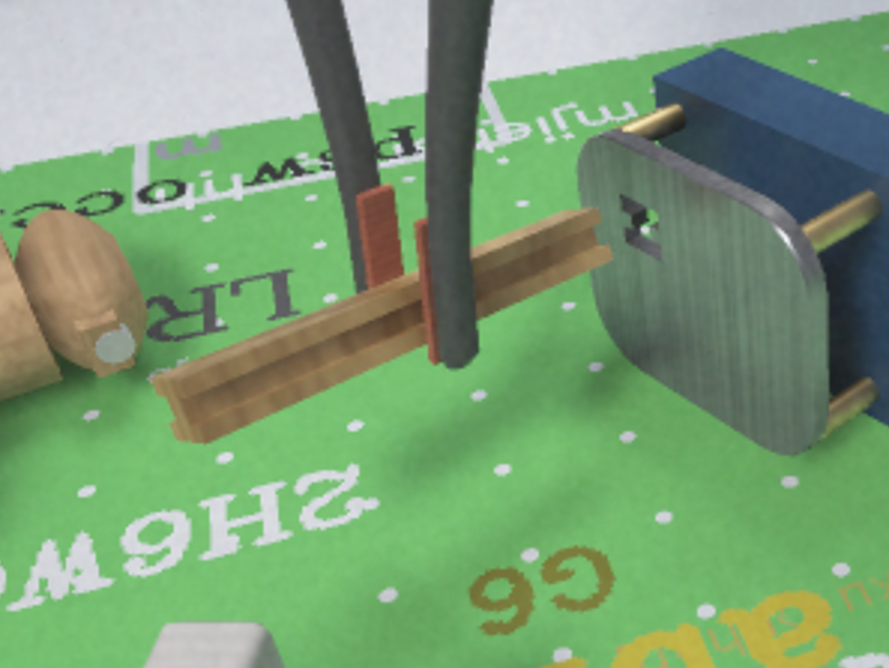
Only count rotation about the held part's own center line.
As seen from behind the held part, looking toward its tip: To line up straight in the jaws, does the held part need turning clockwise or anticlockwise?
Clockwise
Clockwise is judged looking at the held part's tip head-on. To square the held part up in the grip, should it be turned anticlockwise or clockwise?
Anticlockwise
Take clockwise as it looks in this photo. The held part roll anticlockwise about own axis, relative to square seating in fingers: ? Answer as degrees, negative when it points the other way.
22
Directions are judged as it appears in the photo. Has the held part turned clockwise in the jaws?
No
